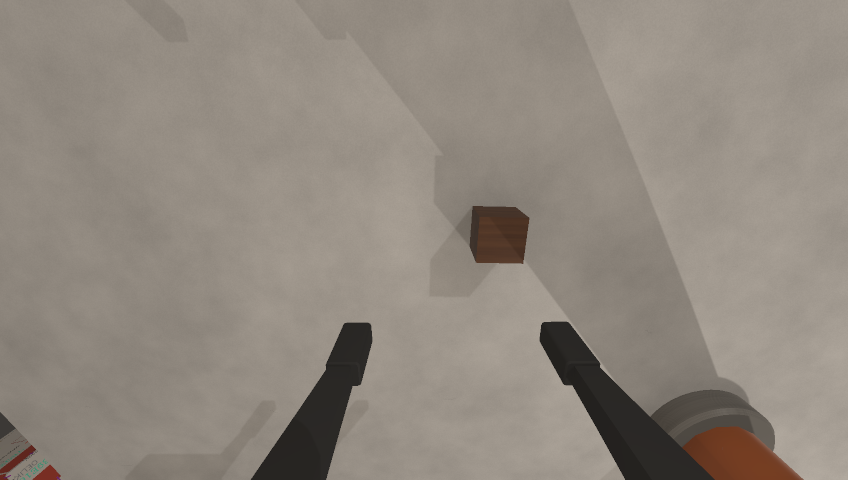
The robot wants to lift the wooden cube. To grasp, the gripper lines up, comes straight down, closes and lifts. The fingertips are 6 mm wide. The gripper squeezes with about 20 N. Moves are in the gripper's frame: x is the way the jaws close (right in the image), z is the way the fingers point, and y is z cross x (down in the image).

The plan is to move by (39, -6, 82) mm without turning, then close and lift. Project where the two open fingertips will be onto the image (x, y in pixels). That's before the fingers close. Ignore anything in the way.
(457, 241) and (556, 240)

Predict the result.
It's held firmly, and lifts cleanly.

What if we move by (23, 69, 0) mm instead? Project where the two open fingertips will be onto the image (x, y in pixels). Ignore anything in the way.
(434, 464) and (574, 464)

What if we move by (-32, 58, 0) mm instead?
(307, 446) and (450, 446)

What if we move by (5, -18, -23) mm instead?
(371, 327) and (596, 326)
